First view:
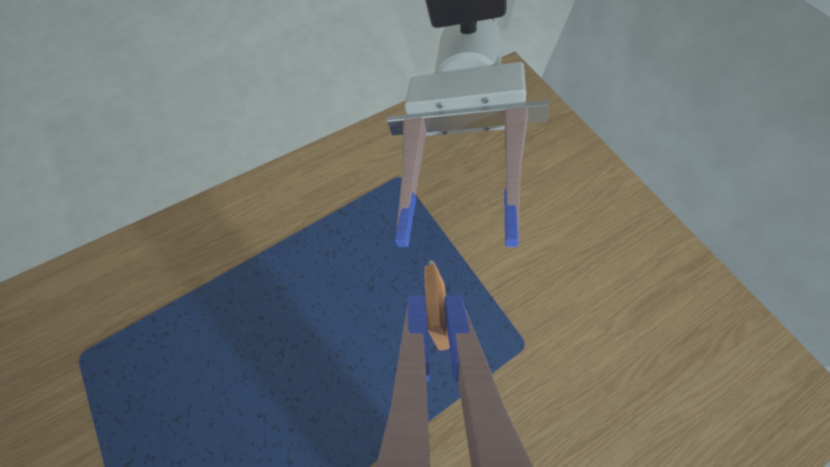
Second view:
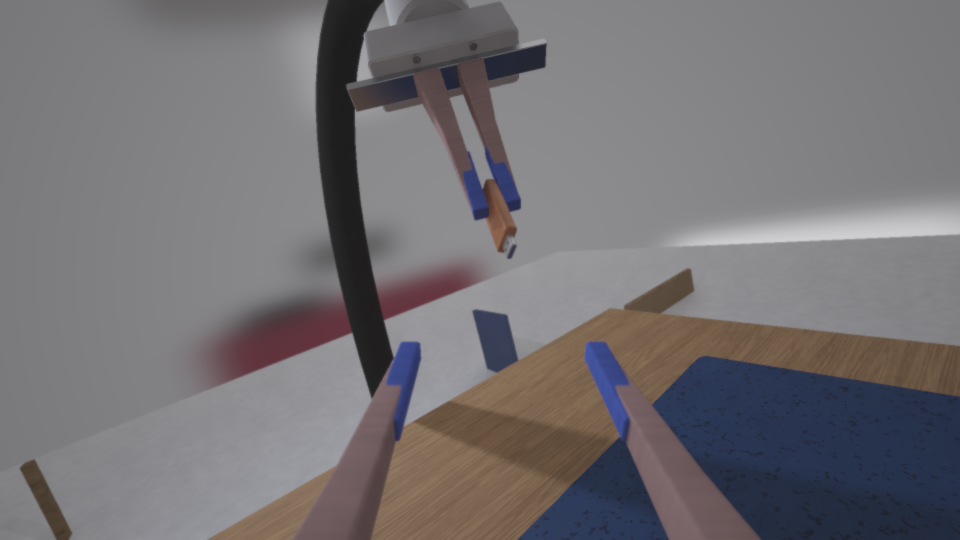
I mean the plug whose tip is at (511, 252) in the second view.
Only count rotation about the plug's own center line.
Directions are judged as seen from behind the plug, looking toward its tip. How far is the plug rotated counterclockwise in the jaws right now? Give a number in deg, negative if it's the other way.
23
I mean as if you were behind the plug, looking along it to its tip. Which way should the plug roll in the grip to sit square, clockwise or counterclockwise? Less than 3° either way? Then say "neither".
clockwise
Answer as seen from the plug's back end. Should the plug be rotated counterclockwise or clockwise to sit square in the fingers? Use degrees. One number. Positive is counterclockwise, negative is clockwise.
-23
